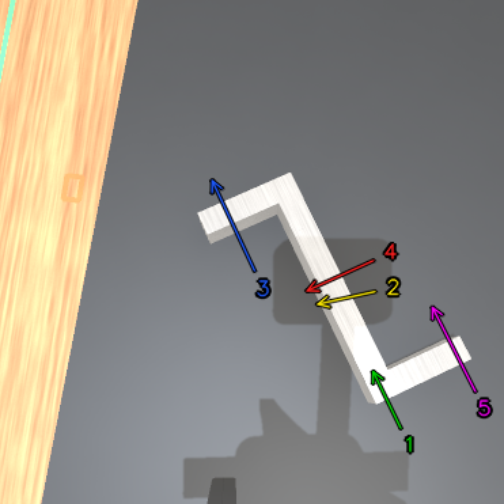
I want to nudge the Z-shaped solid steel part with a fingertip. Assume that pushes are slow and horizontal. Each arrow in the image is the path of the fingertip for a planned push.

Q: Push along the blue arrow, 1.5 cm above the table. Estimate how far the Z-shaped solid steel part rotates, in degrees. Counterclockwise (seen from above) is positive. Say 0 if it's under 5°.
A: -9
